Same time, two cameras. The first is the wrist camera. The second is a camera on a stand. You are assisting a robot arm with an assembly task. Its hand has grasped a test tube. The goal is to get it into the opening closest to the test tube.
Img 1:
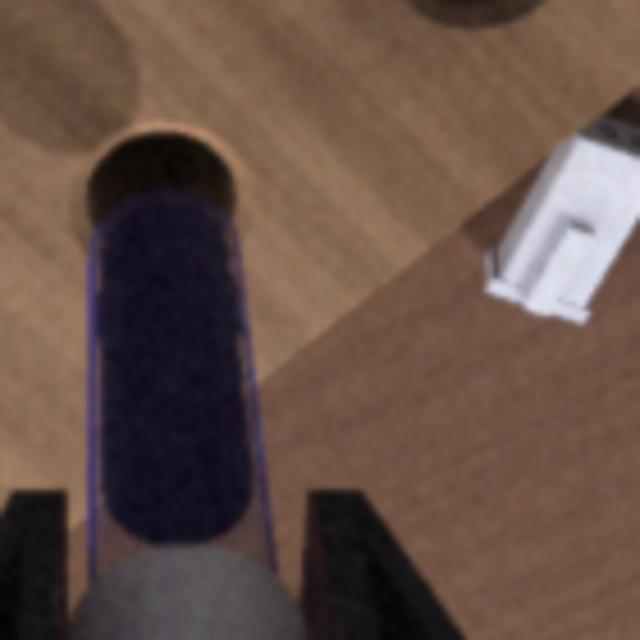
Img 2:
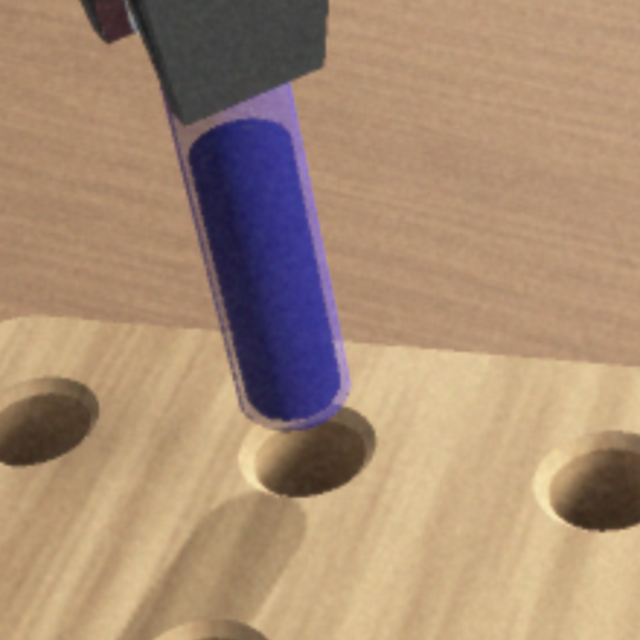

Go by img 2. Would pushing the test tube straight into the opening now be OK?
Yes. It's lined up and straight, so guide it straight in.
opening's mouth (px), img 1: (161, 206)
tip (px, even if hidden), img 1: (164, 251)
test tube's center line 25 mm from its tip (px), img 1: (172, 401)
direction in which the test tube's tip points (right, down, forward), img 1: [0.00, -0.57, 0.82]
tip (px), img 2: (295, 397)
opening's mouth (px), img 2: (307, 449)
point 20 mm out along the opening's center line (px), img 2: (279, 326)
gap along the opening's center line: 8.7 mm
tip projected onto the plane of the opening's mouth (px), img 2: (307, 449)
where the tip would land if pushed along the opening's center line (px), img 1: (161, 206)
